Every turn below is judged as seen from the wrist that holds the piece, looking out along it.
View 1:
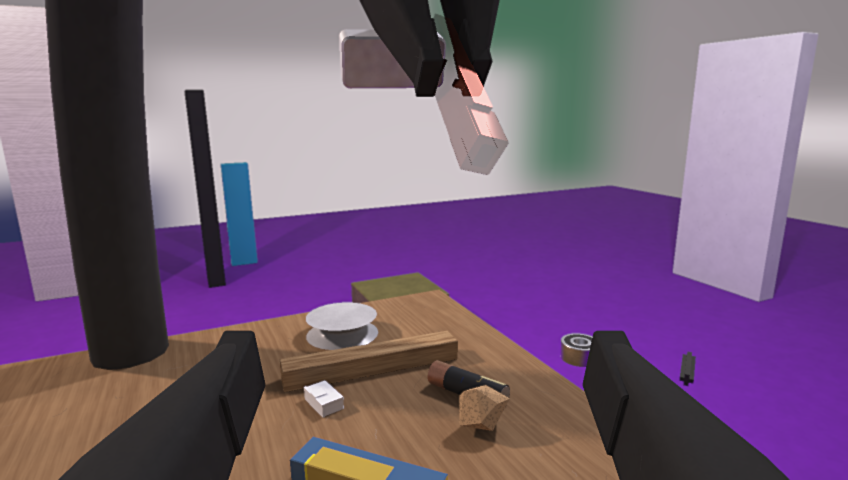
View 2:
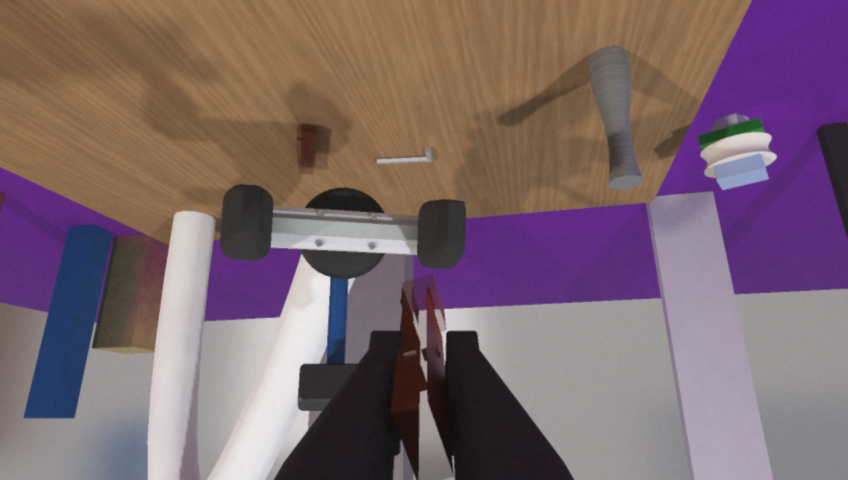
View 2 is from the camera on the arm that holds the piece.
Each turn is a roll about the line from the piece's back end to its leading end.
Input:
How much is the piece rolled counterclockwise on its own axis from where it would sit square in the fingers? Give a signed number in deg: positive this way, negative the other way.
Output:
17.5
